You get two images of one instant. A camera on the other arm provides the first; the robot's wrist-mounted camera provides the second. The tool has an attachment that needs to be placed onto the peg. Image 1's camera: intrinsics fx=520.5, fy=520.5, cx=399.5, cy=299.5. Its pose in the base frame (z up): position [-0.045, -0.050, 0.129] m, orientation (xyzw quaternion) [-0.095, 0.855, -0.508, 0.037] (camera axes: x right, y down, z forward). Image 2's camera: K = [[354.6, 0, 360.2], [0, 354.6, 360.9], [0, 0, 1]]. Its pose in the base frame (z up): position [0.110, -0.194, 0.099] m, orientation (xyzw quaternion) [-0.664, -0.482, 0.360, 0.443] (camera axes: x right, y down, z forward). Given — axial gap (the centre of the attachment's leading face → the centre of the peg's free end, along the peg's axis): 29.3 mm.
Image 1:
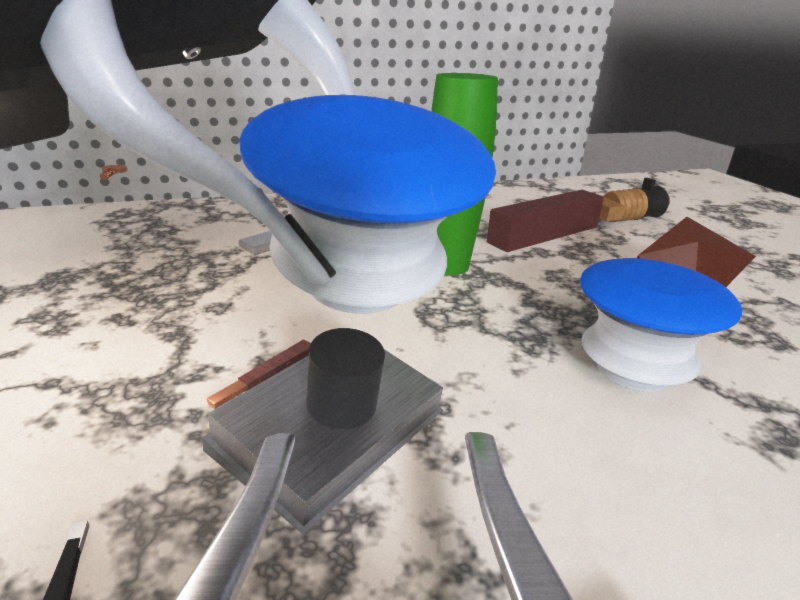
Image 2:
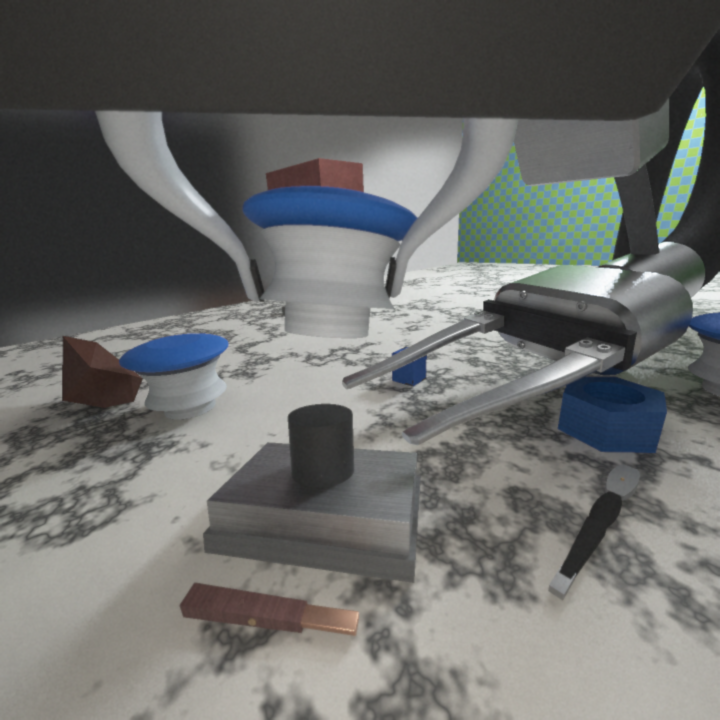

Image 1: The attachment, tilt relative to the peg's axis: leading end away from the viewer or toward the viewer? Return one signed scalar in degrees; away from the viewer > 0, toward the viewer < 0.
6

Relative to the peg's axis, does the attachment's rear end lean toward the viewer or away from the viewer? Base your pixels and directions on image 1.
Toward

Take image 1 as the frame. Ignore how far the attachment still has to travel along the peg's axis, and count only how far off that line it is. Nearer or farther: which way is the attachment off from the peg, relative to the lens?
Nearer
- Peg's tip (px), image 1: [347, 351]
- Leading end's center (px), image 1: [357, 278]
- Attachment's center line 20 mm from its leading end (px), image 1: [363, 216]
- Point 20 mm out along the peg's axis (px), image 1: [353, 298]
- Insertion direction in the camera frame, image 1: [-0.14, 0.82, 0.55]
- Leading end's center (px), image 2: [326, 333]
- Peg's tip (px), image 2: [320, 414]
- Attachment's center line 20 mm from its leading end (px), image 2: [330, 275]
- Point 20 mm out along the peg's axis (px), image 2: [317, 360]
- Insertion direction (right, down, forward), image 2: [0.02, 0.98, 0.21]
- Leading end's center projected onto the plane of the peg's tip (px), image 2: [330, 411]
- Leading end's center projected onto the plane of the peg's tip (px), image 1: [347, 359]

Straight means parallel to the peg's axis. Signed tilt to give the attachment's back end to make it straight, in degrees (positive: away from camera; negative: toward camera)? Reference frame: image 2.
-2°
